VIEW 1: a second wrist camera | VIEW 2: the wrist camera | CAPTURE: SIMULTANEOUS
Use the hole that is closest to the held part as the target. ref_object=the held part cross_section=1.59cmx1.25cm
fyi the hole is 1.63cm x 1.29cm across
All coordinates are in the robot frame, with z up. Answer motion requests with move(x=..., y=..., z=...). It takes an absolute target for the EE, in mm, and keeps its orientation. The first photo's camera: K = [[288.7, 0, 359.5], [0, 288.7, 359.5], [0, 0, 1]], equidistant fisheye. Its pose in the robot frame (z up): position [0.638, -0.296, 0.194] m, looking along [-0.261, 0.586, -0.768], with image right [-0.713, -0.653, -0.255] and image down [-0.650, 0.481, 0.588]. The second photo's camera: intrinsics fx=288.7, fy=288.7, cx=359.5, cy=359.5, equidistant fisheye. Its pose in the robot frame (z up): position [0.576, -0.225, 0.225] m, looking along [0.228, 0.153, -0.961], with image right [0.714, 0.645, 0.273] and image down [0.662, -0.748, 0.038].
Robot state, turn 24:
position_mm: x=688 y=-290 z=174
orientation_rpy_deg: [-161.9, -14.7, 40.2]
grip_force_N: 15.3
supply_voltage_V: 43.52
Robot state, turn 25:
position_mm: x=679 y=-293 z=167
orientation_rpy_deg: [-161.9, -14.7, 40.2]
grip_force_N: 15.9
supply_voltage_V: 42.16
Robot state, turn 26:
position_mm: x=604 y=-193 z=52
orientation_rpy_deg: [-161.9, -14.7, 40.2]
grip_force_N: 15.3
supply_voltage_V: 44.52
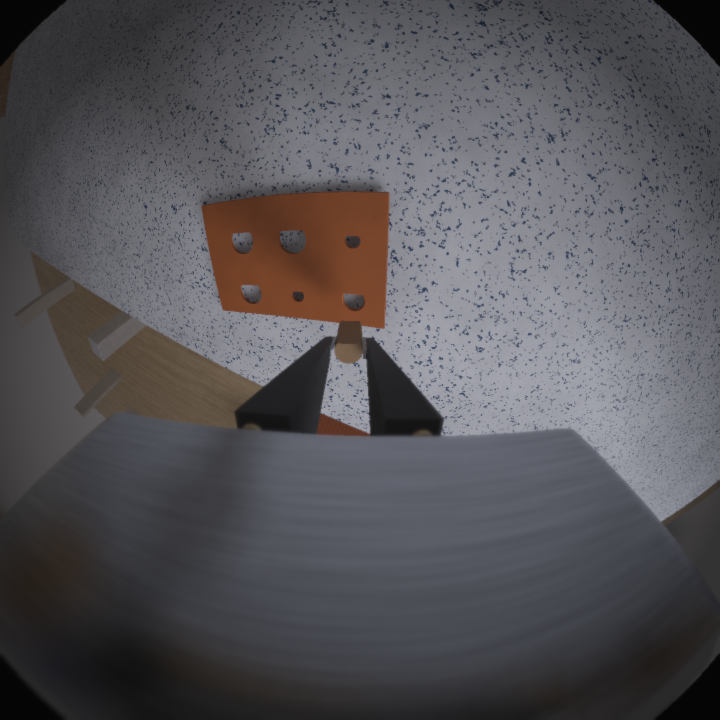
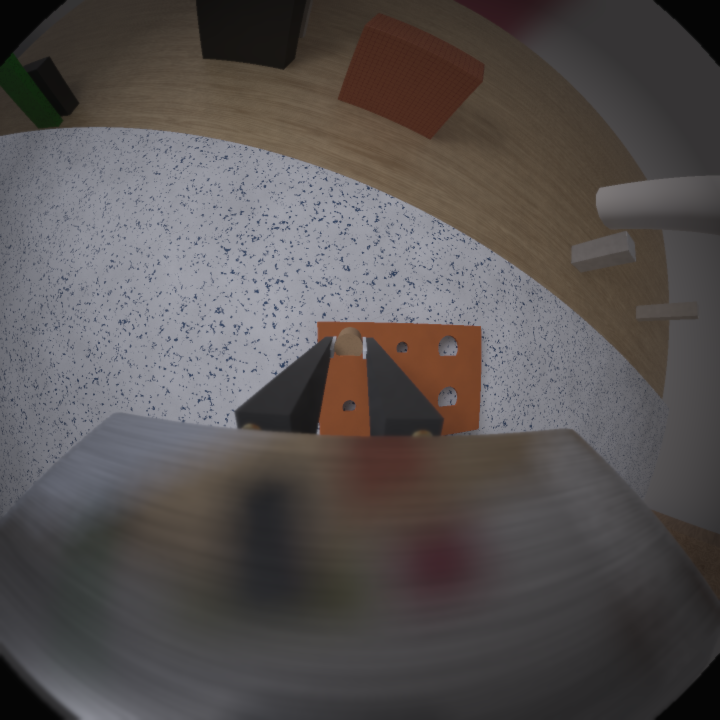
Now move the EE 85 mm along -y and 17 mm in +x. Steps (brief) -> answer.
Now at x=604 y=-193 z=52
Move by x=17 y=-85 z=0
x: 604 + 17 = 621
y: -193 - 85 = -278
z: 52 + 0 = 52
=> move(x=621, y=-278, z=52)
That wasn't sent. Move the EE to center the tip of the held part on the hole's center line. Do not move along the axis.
move(x=613, y=-195, z=52)
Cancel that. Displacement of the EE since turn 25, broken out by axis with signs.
x=-75 y=100 z=-115
